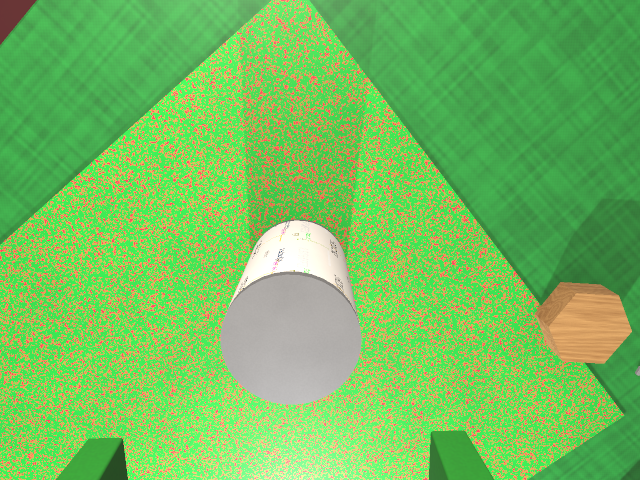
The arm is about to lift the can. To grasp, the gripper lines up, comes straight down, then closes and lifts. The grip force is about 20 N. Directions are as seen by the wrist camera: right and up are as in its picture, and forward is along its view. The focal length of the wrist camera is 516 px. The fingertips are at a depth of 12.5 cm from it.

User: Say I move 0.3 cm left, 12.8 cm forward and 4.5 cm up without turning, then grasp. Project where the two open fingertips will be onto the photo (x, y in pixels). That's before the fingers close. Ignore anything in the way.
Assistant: (219, 261) and (368, 258)

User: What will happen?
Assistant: It slips out as the fingers close.

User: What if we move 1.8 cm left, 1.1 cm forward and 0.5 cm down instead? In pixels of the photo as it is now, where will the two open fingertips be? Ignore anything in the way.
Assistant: (75, 471) and (352, 465)

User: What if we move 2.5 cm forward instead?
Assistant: (159, 432) and (411, 427)
